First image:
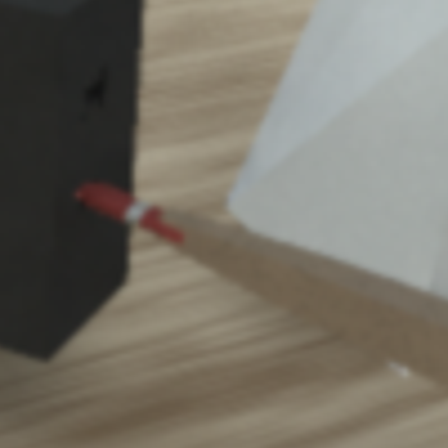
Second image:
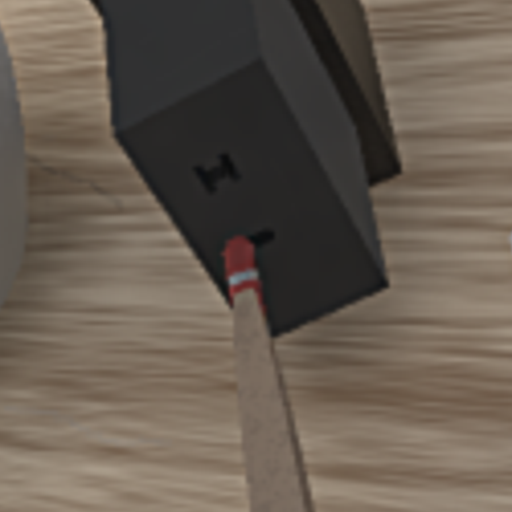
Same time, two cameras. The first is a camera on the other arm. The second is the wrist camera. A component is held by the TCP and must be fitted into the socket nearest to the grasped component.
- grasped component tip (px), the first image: (83, 189)
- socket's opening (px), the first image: (89, 193)
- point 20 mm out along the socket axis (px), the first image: (279, 246)
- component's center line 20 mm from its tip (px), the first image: (270, 268)
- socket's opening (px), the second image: (259, 239)
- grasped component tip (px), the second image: (236, 240)
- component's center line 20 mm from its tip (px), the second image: (259, 375)
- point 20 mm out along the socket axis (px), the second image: (277, 359)
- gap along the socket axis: 0.4 mm
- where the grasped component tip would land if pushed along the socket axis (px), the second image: (236, 238)
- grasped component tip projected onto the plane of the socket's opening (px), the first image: (79, 188)
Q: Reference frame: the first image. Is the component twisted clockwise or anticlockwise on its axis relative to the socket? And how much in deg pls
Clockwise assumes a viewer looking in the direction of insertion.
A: Can't tell exactly from this view: somewhere between 28.0° clockwise and 4.0° anticlockwise. A closer look or another angle would help.
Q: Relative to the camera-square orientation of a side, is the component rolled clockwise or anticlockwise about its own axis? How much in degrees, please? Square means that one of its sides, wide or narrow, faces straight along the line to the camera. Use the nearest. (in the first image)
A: Unclear from this view: somewhere between 2.0° anticlockwise and 59.0° anticlockwise. I'd look again from closer, or from another side.
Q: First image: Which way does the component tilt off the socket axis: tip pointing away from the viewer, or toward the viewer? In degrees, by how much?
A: 2.4° toward
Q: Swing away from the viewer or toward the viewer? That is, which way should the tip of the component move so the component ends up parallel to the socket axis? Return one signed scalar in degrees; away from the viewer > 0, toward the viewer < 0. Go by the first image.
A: 2.4
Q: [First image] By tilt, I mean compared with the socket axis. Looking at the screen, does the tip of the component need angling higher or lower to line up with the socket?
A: Lower
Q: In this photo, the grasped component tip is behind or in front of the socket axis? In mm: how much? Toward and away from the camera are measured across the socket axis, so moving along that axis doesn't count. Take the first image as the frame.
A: 2.7 mm in front
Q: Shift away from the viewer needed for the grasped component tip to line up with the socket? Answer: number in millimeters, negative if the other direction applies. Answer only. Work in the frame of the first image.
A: 2.7
